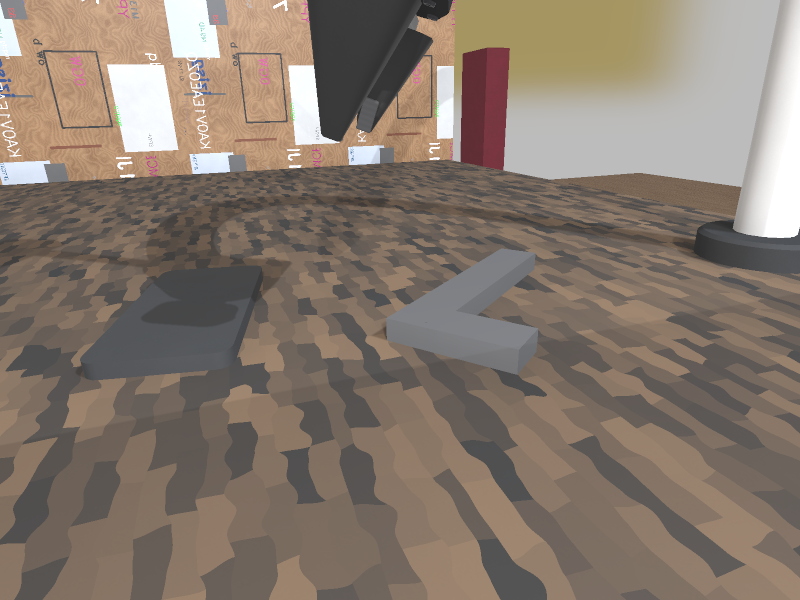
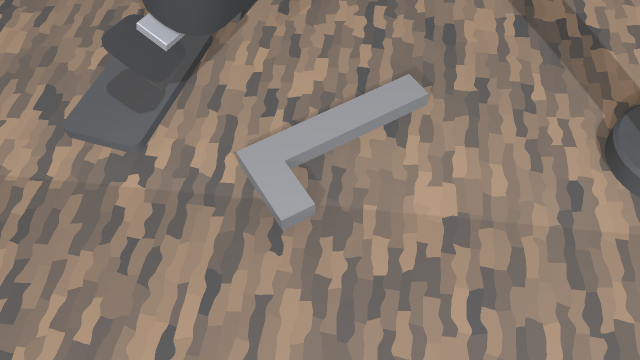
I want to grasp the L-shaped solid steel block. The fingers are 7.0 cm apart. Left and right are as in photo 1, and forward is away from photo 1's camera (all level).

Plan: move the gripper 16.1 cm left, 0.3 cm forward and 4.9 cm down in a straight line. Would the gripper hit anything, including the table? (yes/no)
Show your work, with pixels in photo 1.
Path of the gripper's tip: (349, 134) to (38, 242)
Height above the table: 10.5 cm to 5.6 cm
Nothing is in the way.
Answer: no
